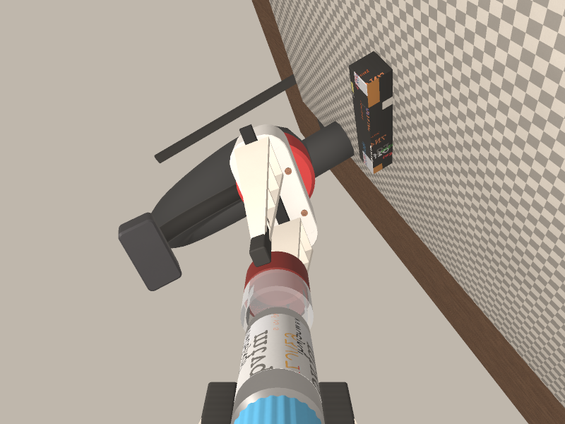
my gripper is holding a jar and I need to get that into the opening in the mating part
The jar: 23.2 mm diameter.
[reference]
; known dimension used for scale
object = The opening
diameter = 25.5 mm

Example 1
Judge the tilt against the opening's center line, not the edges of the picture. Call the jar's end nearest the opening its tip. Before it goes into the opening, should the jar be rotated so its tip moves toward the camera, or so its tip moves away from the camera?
It should be rotated so its tip moves toward the camera.
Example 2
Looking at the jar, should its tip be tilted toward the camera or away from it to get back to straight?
toward
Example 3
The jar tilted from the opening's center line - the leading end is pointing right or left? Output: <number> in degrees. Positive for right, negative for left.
0
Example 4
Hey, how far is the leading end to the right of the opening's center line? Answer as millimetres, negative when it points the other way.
0.4
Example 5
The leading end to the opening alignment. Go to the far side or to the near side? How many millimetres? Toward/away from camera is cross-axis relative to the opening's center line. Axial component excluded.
Far side, 6.6 mm
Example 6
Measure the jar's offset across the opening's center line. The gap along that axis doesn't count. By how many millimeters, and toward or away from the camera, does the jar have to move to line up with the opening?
6.6 mm away from the camera.
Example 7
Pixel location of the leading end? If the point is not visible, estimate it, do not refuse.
(278, 334)
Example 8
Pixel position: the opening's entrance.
(277, 317)
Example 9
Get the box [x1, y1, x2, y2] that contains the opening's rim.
[245, 290, 307, 343]
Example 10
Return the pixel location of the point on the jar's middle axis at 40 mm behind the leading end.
(277, 407)
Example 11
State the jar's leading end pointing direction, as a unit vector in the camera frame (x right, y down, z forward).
[0.00, -0.19, 0.98]
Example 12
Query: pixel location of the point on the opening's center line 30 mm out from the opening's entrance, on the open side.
(276, 370)
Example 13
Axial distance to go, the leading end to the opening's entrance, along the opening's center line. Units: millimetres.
19.6 mm
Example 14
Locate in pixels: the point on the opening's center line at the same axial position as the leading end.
(276, 349)
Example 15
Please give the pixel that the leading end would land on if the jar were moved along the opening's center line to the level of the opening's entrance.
(278, 303)
